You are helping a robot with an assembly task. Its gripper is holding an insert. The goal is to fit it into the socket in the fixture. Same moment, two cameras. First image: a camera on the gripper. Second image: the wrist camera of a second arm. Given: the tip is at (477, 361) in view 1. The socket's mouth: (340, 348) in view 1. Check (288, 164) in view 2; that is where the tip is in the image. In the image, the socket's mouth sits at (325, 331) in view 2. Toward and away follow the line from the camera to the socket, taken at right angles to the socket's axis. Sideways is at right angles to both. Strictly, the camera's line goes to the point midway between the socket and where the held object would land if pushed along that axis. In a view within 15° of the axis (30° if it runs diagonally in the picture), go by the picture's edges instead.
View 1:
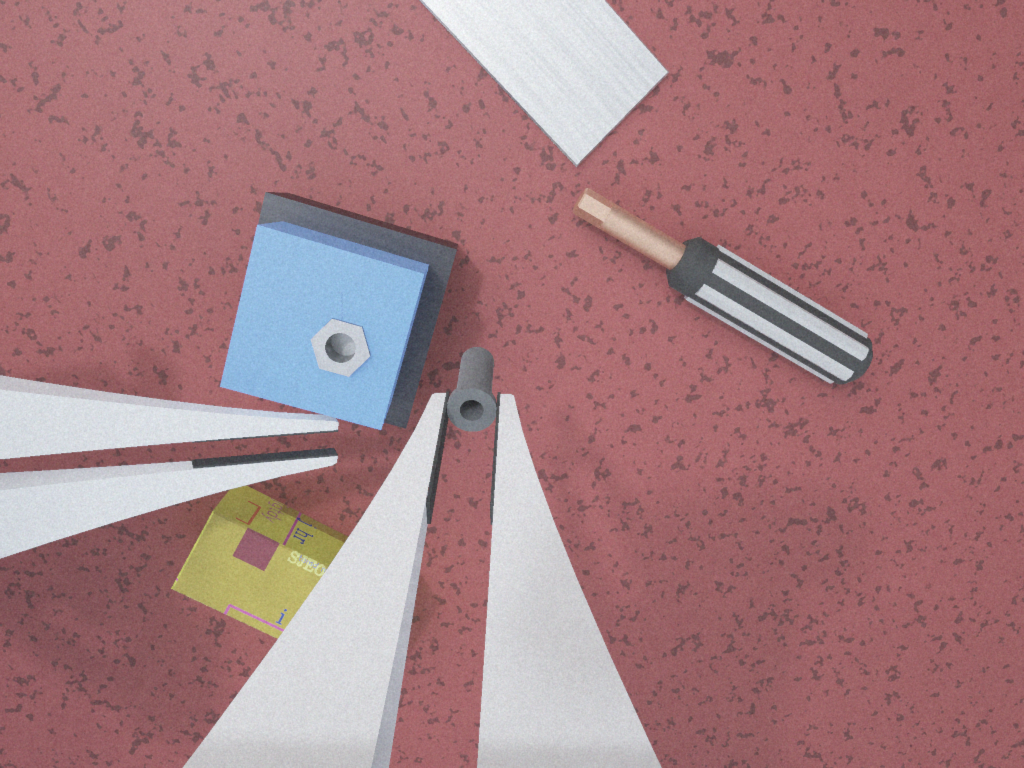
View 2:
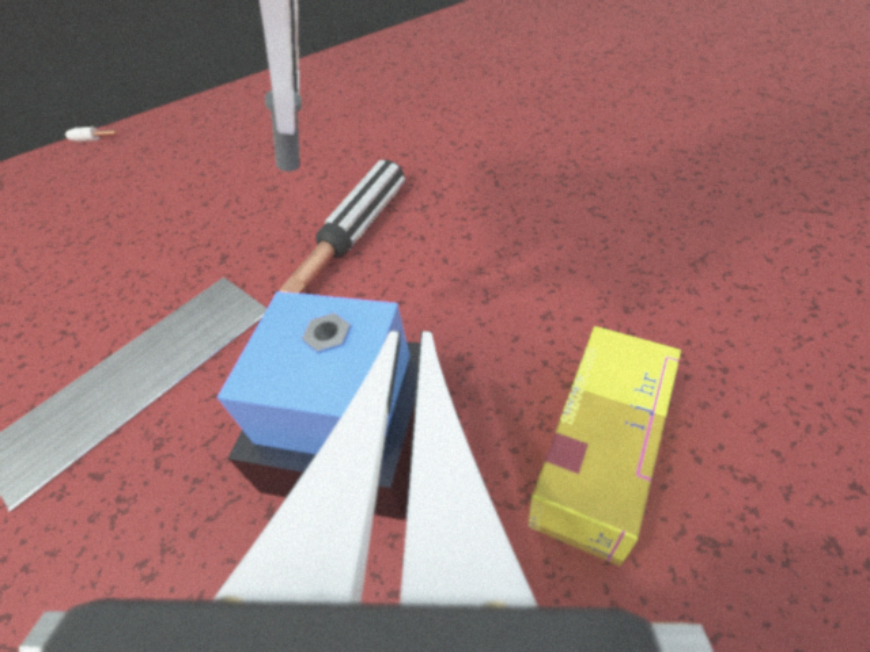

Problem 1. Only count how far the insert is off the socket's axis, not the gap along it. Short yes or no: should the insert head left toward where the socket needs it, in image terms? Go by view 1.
Yes
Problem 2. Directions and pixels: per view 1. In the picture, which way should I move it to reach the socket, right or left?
left
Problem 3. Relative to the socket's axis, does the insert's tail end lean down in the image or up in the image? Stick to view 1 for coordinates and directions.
Down
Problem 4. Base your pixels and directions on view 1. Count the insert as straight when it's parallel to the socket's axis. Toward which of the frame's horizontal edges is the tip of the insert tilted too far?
Toward the top edge
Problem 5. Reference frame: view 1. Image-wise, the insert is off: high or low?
High
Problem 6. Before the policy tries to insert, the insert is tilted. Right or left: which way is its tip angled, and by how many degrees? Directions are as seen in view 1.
Right, 4 degrees
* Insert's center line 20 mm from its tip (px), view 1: (472, 406)
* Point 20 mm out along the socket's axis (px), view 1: (327, 363)
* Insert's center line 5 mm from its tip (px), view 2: (287, 150)
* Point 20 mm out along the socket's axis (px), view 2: (307, 288)
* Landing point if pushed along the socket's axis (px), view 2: (322, 257)
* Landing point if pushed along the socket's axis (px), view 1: (475, 332)
